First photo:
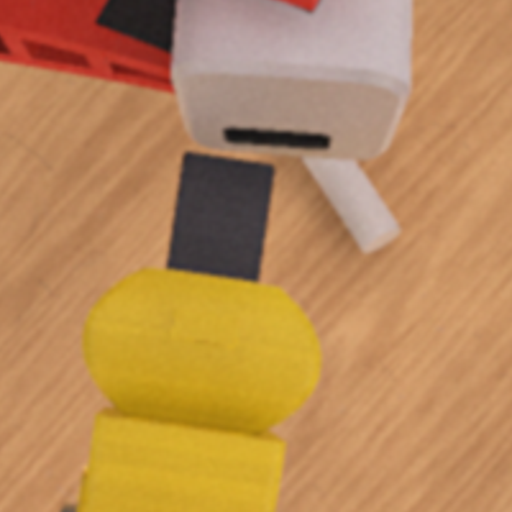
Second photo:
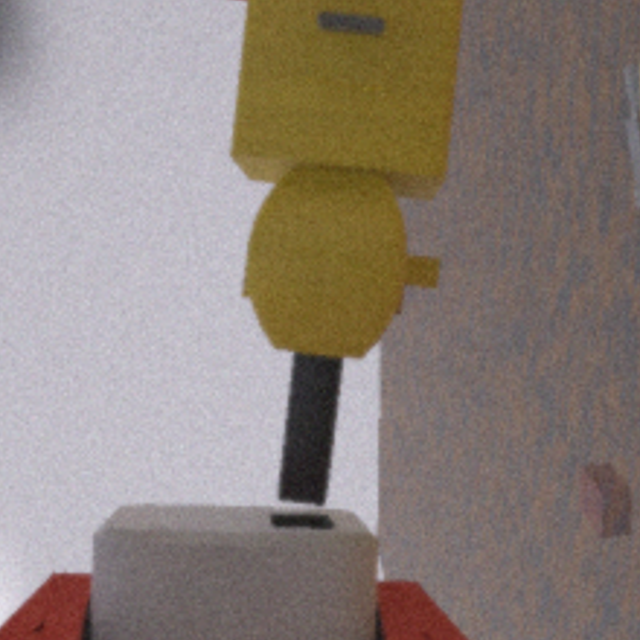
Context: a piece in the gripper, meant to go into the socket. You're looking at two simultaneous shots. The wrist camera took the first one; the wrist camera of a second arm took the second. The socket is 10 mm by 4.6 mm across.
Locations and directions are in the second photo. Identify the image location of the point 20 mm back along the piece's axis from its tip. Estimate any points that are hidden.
[329, 266]
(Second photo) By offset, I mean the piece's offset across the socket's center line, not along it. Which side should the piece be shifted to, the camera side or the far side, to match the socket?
The far side, 4.8 mm.
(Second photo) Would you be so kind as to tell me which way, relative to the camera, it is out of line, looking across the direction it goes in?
Toward the camera
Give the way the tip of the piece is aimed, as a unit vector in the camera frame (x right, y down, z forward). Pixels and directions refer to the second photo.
[-0.11, 0.98, 0.17]
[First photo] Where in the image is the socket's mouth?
[277, 138]
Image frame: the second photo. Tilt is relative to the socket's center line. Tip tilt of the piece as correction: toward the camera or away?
As correction, the tip should be tilted 4.0° toward the camera.
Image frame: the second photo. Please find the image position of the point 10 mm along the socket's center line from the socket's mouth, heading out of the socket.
[304, 412]
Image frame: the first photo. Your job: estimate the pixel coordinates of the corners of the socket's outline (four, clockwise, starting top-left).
[227, 128], [326, 135], [324, 149], [229, 142]
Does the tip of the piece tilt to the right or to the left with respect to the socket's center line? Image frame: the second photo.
Left
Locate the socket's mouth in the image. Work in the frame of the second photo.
[301, 520]
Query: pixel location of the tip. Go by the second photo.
[303, 494]
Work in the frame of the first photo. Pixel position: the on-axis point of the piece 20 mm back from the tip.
[201, 349]
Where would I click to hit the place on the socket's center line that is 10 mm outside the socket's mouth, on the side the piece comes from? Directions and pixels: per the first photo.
[271, 230]
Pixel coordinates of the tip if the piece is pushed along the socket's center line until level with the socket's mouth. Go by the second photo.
[302, 527]
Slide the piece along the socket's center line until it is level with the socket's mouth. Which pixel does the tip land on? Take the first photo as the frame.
[230, 135]
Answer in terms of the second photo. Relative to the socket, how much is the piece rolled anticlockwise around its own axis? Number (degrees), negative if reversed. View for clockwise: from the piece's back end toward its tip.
-5.7
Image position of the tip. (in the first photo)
[228, 161]
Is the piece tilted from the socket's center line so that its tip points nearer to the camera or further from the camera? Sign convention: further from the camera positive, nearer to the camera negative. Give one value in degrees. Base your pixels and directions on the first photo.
-4.9
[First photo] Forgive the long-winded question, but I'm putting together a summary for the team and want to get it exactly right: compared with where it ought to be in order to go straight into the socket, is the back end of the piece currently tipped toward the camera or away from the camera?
Away
